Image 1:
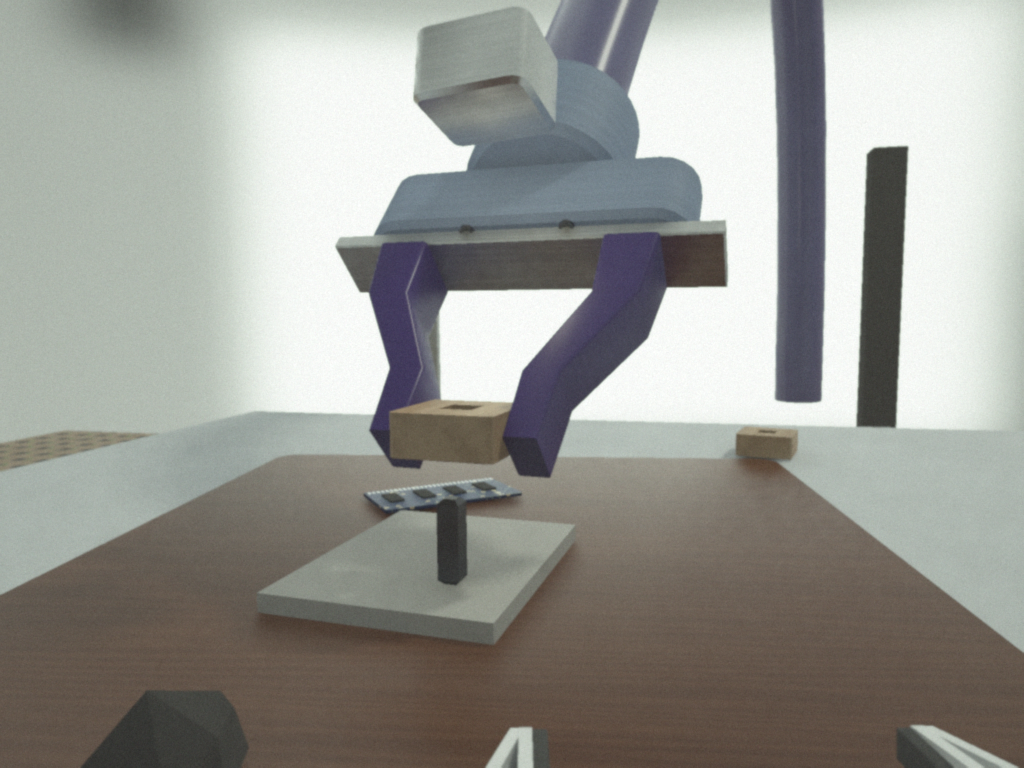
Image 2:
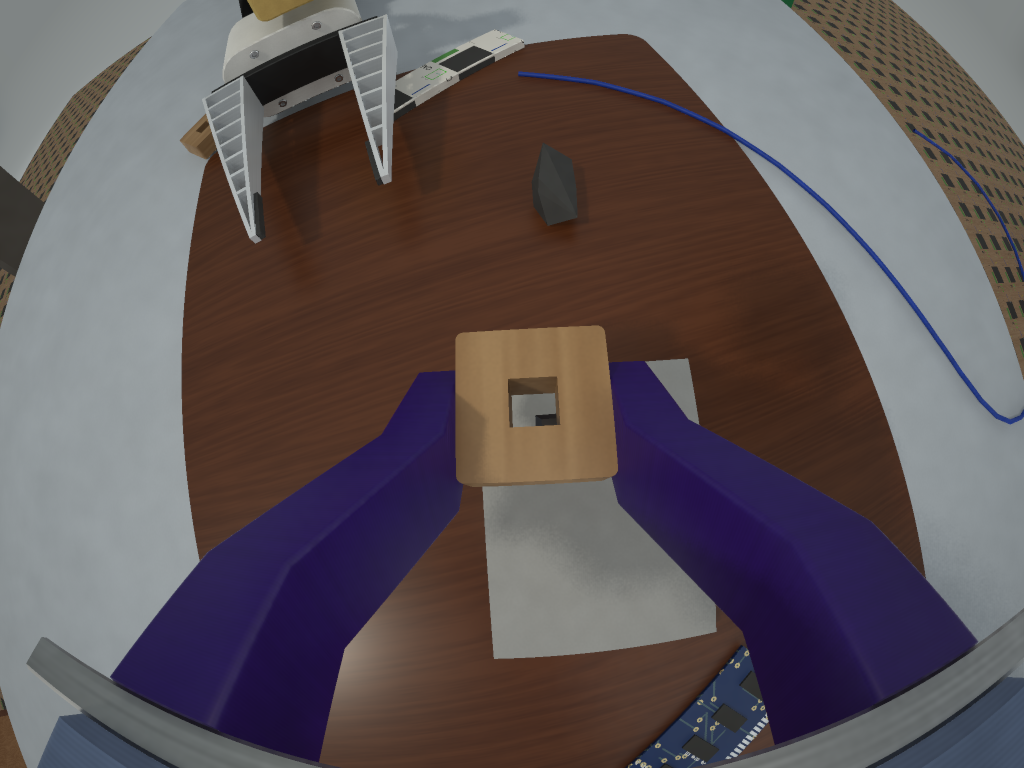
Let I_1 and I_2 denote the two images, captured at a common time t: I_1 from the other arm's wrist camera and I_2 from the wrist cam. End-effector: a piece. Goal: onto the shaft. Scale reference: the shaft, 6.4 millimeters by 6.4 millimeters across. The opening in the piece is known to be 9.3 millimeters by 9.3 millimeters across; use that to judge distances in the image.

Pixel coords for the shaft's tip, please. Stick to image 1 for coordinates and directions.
(451, 497)
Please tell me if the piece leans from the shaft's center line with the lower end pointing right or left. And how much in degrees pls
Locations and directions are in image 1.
0°
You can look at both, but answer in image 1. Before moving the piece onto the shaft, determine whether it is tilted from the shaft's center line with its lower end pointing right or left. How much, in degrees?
0°
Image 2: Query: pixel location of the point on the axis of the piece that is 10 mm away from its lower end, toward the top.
(533, 404)
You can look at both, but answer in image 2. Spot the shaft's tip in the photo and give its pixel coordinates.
(549, 425)
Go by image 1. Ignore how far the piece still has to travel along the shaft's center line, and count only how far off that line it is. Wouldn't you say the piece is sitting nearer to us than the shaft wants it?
Yes
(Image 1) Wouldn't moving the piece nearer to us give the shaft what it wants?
No
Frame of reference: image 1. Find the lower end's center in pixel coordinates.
(462, 451)
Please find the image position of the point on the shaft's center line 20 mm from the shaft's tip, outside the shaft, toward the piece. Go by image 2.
(551, 406)
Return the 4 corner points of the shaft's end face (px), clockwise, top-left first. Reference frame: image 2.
(541, 419), (555, 418), (557, 432), (542, 433)
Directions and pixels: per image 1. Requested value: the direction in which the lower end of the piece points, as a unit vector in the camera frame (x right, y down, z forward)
[0.01, 1.00, 0.10]
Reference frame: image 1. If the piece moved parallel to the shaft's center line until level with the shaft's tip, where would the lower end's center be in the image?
(463, 498)
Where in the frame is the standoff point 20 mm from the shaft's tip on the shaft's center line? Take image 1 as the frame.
(450, 426)
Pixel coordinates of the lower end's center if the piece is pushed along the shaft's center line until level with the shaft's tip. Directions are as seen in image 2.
(534, 426)
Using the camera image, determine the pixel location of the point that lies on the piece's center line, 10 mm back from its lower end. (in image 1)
(461, 415)
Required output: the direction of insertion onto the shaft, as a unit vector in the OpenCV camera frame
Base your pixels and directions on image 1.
[0.01, 1.00, 0.10]
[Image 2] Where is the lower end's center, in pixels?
(534, 415)
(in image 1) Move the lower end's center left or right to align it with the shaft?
left
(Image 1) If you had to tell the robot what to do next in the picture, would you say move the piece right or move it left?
I'd say move it left.
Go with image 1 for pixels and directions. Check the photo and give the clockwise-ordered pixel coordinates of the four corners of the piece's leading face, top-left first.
(388, 458), (436, 439), (530, 444), (493, 465)
